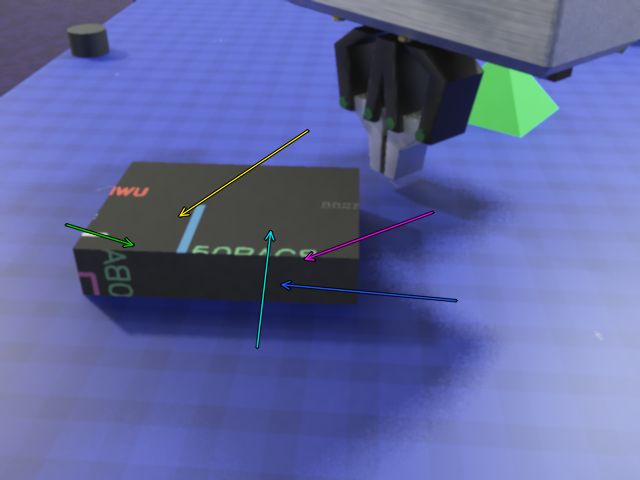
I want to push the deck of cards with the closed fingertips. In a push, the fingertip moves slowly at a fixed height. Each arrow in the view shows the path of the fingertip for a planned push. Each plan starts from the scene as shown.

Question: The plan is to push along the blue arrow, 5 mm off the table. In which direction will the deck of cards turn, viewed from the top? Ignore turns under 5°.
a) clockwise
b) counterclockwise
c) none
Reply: a

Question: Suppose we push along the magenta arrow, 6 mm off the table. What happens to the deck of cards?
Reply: It slides, and turns clockwise by about 20° (seen from above).

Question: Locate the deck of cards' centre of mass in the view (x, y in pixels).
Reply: [233, 225]
